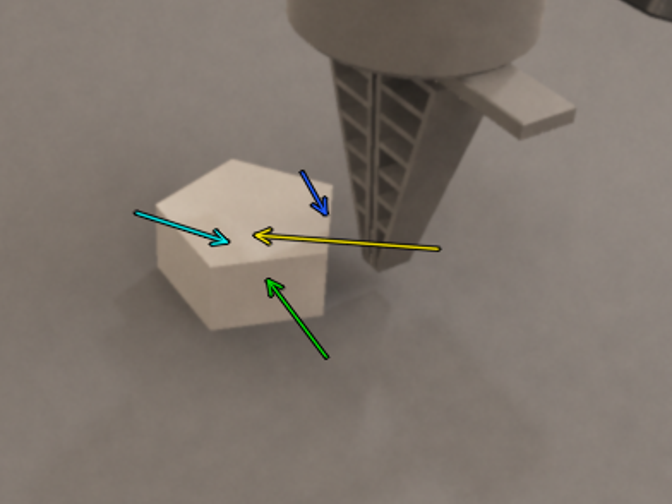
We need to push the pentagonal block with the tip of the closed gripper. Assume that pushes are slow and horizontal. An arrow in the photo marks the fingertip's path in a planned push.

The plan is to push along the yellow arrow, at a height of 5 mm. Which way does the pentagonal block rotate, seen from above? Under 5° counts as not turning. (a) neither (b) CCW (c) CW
b
